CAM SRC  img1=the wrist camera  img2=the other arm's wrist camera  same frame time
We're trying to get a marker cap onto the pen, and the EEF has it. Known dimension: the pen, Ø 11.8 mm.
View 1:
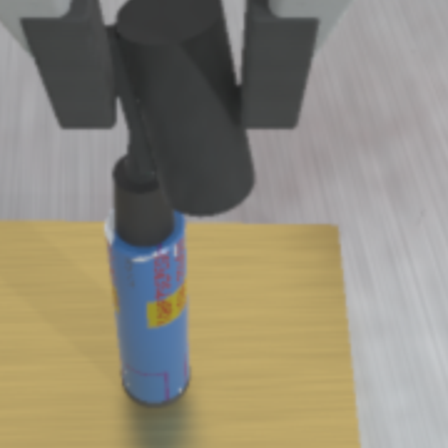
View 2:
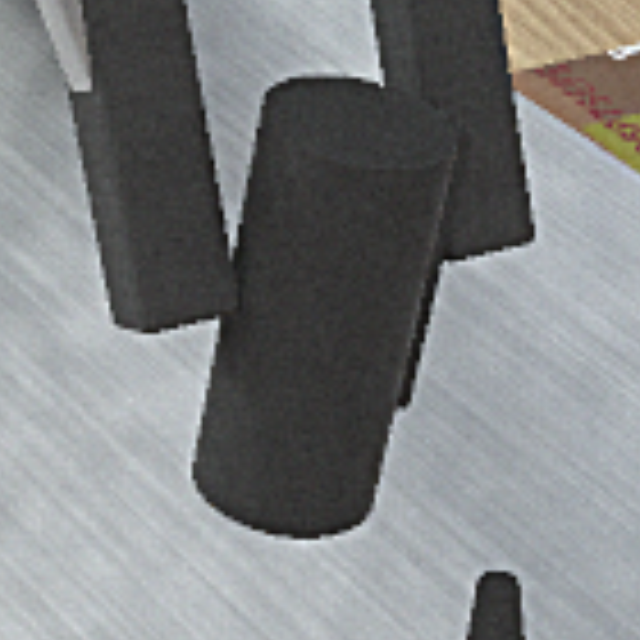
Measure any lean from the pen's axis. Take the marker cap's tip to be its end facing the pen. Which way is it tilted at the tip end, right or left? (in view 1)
right
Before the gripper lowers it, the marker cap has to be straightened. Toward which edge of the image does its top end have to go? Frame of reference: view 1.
Right
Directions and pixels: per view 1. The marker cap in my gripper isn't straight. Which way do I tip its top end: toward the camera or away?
Toward the camera.
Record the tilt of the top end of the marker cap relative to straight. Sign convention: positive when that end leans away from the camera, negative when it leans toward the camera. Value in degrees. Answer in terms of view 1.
5°
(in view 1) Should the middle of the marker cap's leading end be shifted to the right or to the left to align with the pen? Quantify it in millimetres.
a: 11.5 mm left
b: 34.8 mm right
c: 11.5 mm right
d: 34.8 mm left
a
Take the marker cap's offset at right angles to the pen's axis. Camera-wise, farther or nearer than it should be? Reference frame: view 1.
Nearer
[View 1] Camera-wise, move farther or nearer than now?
Farther
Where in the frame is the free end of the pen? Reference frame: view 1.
(138, 133)
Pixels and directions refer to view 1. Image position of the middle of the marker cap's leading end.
(208, 183)
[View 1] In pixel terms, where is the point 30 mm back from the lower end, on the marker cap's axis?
(174, 35)
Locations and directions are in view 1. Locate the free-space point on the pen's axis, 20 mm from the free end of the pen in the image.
(132, 47)
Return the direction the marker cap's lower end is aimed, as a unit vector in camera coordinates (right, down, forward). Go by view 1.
[0.16, 0.77, 0.62]
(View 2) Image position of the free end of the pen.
(498, 582)
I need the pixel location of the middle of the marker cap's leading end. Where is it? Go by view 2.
(282, 488)
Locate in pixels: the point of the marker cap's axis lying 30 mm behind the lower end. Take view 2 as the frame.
(350, 168)
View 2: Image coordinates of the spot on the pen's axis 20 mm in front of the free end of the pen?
(507, 372)
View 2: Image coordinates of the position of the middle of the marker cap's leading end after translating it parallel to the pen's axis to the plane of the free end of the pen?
(282, 528)
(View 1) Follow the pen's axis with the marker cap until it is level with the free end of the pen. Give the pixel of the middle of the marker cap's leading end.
(208, 199)
